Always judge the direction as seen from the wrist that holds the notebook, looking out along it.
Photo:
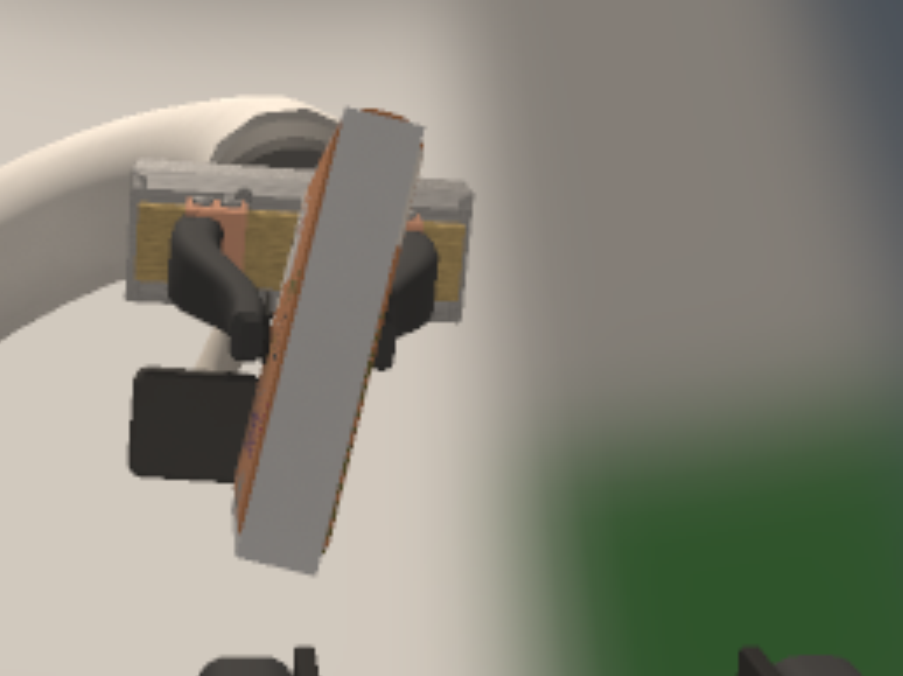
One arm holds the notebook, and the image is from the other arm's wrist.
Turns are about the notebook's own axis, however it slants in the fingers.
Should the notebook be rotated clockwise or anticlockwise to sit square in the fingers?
clockwise
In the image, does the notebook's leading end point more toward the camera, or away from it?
toward
